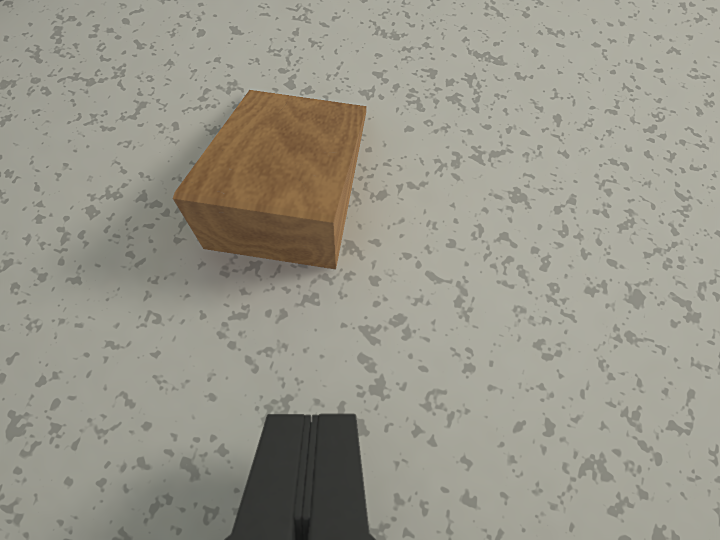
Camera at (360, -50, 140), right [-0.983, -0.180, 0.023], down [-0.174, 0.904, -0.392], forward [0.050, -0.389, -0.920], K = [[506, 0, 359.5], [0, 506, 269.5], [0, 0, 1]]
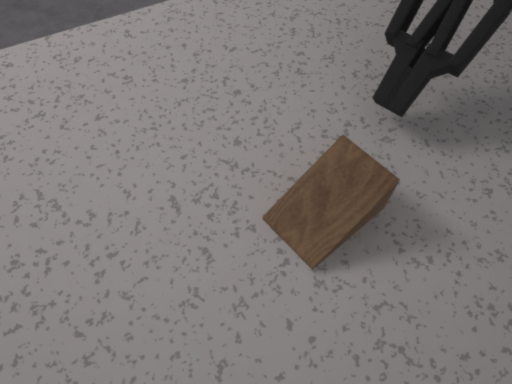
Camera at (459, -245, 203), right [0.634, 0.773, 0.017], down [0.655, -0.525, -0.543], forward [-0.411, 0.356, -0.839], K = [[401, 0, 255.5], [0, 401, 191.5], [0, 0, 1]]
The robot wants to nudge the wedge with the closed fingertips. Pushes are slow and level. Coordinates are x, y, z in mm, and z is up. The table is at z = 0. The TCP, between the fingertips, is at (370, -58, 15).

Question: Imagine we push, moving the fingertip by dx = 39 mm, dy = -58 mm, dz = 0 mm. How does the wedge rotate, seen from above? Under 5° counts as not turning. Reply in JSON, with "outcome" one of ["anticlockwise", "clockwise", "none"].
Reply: {"outcome": "clockwise"}

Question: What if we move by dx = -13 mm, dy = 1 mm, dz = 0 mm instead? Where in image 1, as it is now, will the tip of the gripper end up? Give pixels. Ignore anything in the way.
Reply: (366, 457)

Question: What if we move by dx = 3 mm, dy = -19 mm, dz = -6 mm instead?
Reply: (318, 365)

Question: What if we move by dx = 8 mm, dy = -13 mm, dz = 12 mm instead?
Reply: (286, 368)

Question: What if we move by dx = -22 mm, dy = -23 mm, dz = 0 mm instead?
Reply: (420, 362)
